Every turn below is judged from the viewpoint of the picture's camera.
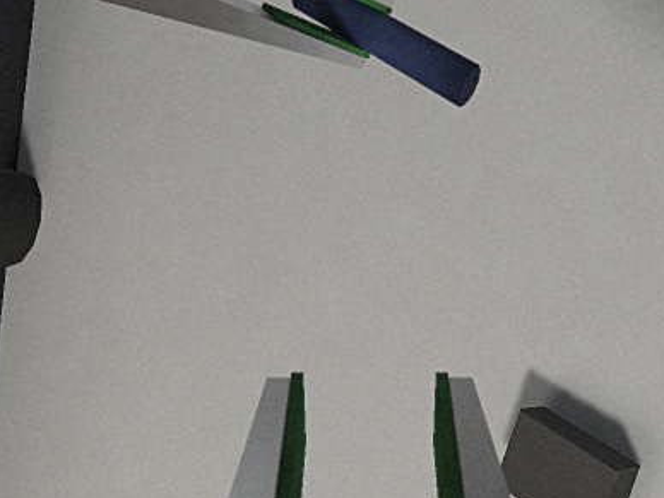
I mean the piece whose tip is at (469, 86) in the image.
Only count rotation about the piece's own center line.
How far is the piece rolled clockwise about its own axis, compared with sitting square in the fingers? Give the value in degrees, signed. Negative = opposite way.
-7

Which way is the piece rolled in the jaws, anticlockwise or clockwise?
anticlockwise

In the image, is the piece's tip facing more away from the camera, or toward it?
toward
